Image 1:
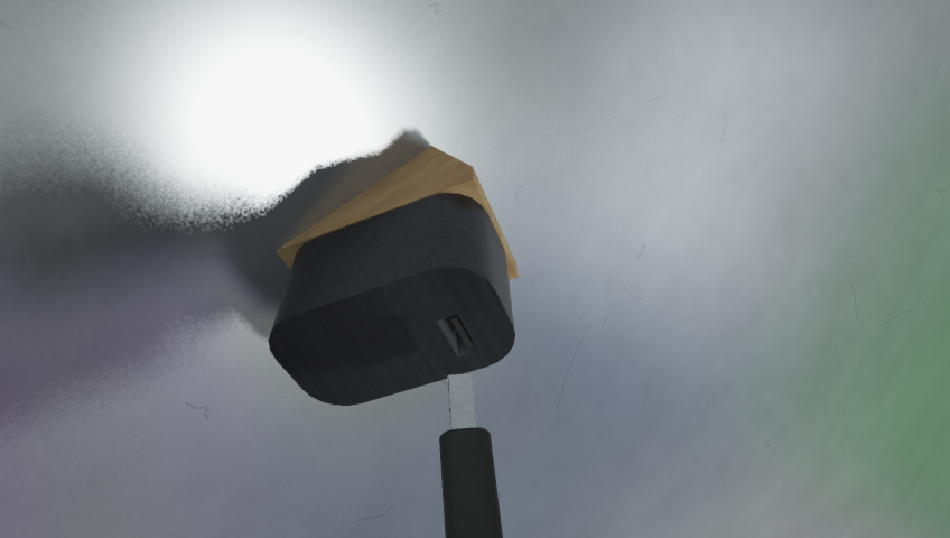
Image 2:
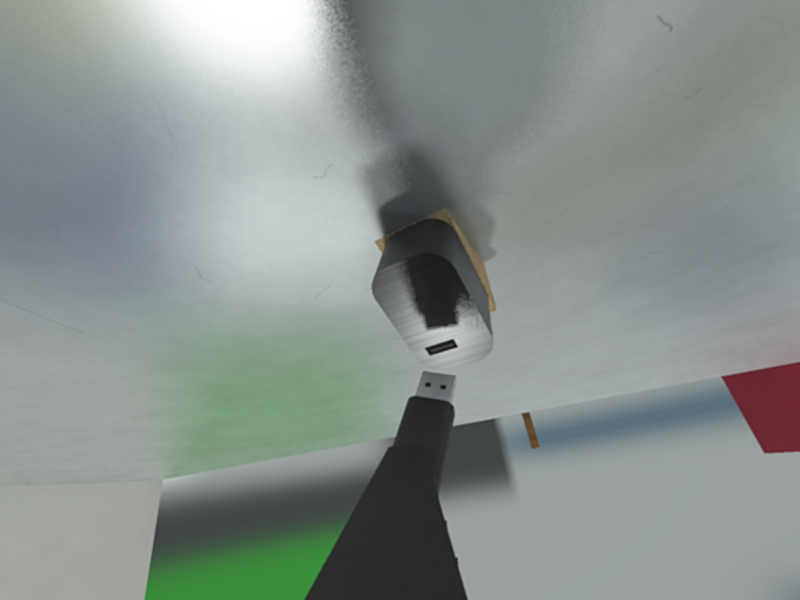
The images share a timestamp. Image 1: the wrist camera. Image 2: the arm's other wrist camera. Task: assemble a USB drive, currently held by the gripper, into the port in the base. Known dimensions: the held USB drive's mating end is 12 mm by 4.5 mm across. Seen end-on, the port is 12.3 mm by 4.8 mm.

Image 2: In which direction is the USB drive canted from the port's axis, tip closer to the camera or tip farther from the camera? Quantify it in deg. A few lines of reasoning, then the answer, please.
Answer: Tip at (439, 376)
20 mm back along its center line: (425, 427)
If it were straight, that would be at (437, 426)
The difference has a component of 3.2 px farther from the camera
At about 1.95 px/mm, that's 3.2 / 1.95 = 1.6 mm
Its rear end leans asin(1.6 / 20) = 5° that way, so its tip points closer to the camera
Answer: closer, 5°
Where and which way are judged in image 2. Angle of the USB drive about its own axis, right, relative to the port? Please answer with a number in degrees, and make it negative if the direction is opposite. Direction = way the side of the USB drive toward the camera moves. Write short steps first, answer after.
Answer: Across its tip, its midline runs from (423, 374) to (456, 379)
Matched to the port, that would run from (425, 378) to (455, 374)
So it's rolled about 21° right
Answer: 21
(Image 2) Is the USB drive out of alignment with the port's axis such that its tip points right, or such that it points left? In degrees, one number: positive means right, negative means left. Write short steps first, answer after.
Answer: Tip at (439, 376)
20 mm back along its center line: (425, 427)
If it were straight, that would be at (437, 426)
The difference has a component of 11.1 px left
At about 3.26 px/mm, that's 11.1 / 3.26 = 3.4 mm
Its rear end leans asin(3.4 / 20) = 10° that way, so its tip points right
Answer: 10
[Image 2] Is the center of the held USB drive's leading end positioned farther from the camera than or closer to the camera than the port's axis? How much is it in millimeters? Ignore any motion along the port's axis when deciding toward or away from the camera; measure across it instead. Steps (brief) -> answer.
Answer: Image 2: tip at (439, 376), port at (441, 347)
Image 1: tip at (459, 389), port at (458, 336)
Let g be the gap along the axis, d the offset away from image 2's camera, and s the offset to the right in image 2
s ≈ 0.0 mm
In image 2 it looks 10.2 mm out along the axis: 0.69 g + 0.72 d = 10.2
In image 1 it looks 0.1 mm across the axis (right is positive): 0.99 d + 0.11 s = 0.1
Solving: g = 14.7 mm, d = 0.1 mm
Answer: farther, 0.1 mm
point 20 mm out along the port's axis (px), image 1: (459, 410)
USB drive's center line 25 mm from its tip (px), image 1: (471, 516)
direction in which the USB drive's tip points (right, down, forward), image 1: [-0.10, -0.75, 0.65]
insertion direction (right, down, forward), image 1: [-0.03, -0.63, 0.78]
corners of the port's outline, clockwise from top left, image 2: (424, 347), (453, 338), (458, 347), (429, 356)
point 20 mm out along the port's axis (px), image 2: (439, 388)
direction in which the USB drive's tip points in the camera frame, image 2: [0.28, -0.62, 0.73]
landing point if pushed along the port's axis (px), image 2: (441, 347)
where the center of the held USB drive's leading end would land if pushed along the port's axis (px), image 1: (458, 336)
